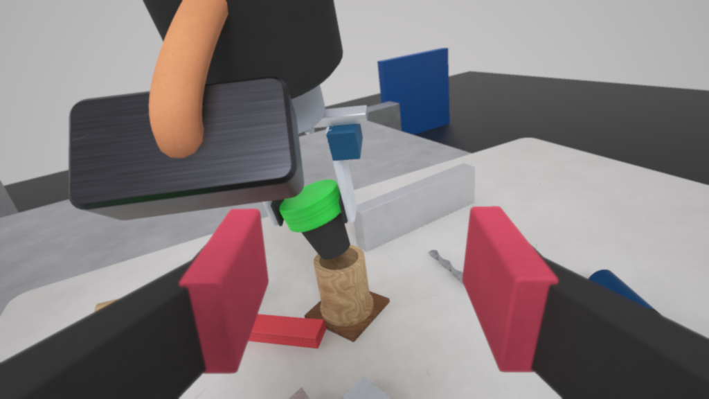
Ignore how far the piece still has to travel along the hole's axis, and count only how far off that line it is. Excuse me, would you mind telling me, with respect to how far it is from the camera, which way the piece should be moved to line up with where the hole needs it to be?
Farther from the camera
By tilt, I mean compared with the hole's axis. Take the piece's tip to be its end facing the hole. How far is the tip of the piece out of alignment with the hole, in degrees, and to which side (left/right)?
15 degrees, right
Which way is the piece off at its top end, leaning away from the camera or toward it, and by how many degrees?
Away from the camera, 6°
